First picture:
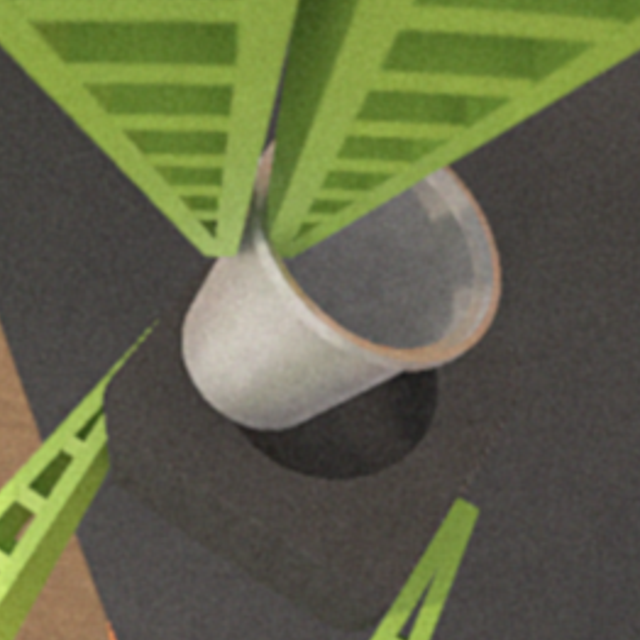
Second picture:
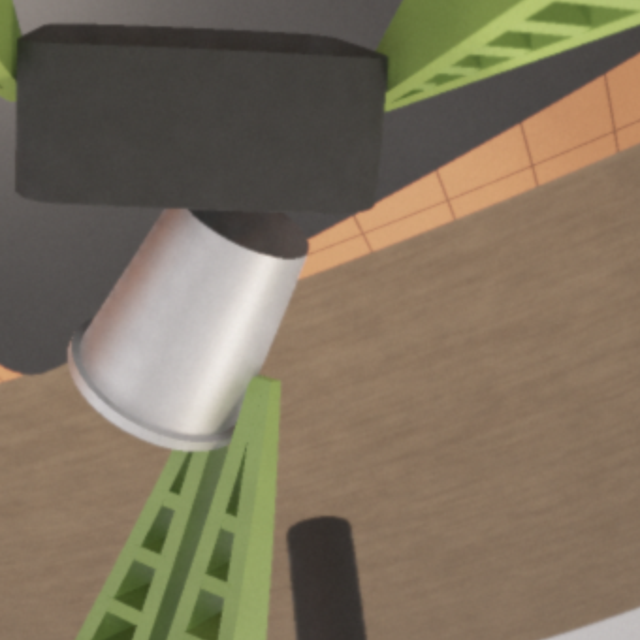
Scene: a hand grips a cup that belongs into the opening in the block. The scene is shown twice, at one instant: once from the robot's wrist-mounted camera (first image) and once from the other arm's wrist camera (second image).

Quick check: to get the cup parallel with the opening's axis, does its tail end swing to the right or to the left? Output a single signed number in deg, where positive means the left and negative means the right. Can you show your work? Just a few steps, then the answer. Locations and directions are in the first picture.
Leading end at (257, 353)
30 mm back along its center line: (367, 248)
If it were straight, that would be at (272, 222)
The difference has a component of 97.8 px to the right
At about 8.55 px/mm, that's 97.8 / 8.55 = 11.4 mm
Its tail end leans asin(11.4 / 30) = 22° that way, so its leading end points to the left
So: +22
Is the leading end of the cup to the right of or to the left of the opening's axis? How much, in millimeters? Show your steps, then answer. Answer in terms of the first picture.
Leading end at (257, 353), opening at (331, 379)
Gap along the axis ≈ 6.0 mm
Pushed straight in, it lands at (254, 375)
Its miss has a component of 76.7 px to the left
Scale that way ≈ 6.98 px/mm
Offset = 76.7 / 6.98 = 11.0 mm
So: 11.0 mm left
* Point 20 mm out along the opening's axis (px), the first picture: (350, 303)
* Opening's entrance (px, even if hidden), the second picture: (183, 168)
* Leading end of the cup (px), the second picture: (244, 217)
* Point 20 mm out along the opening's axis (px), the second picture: (177, 287)
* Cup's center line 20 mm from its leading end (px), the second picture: (191, 319)
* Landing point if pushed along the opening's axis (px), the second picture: (247, 179)
